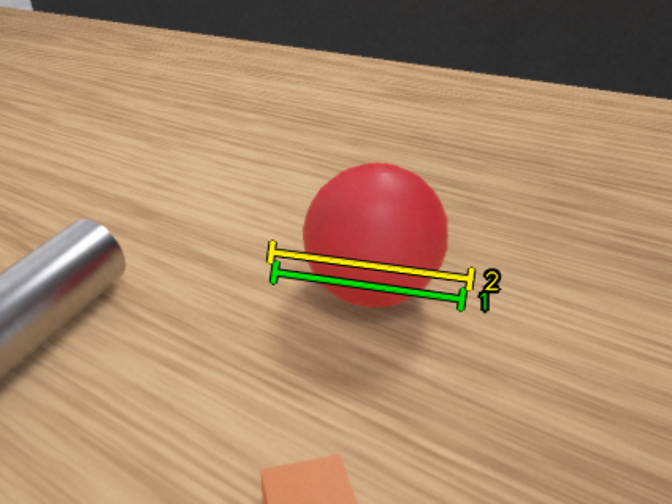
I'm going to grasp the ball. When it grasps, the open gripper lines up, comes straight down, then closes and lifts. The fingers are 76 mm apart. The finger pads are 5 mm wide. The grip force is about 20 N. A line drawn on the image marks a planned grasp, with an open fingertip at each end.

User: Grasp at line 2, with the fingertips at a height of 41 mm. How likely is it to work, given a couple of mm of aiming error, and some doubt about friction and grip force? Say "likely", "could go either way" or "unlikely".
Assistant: unlikely
